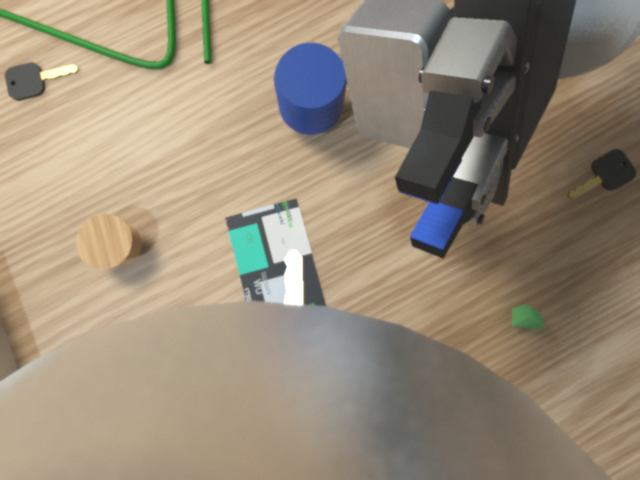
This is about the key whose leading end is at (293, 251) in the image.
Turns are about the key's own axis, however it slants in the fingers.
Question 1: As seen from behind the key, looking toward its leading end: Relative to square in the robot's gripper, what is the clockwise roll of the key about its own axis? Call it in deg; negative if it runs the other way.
-16
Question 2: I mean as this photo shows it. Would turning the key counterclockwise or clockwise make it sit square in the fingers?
Clockwise
